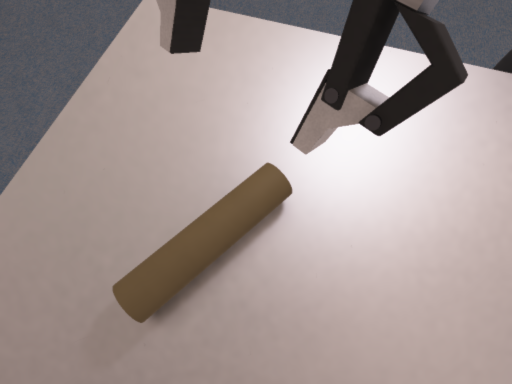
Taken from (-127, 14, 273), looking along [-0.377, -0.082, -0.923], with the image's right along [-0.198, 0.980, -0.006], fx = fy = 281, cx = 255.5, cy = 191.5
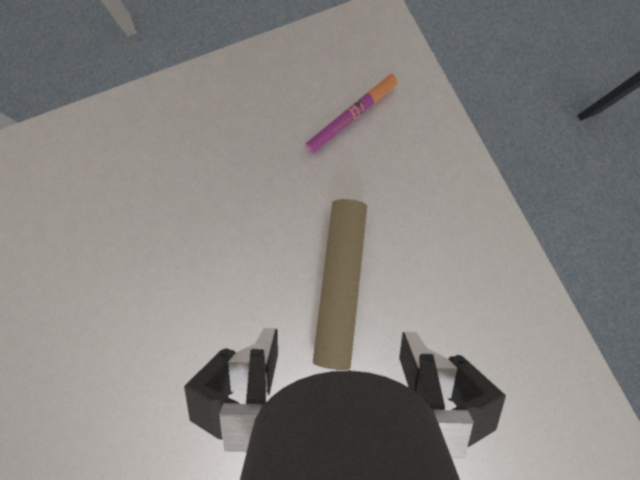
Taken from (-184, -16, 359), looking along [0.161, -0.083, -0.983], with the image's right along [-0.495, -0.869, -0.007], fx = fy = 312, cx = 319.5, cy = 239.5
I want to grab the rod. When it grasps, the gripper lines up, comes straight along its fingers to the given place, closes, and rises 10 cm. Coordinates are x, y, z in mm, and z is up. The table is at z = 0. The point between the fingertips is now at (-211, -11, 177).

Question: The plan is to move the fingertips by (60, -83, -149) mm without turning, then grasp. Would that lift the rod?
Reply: No.

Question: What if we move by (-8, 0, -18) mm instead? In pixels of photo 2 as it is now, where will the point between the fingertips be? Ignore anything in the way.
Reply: (344, 351)

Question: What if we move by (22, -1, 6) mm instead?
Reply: (320, 308)

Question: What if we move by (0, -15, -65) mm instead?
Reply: (351, 321)

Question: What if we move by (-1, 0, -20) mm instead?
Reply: (338, 340)

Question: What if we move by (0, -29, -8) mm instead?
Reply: (380, 316)

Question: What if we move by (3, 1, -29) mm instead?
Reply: (333, 332)

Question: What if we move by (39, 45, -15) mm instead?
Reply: (242, 319)

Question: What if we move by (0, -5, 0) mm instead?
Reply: (346, 338)
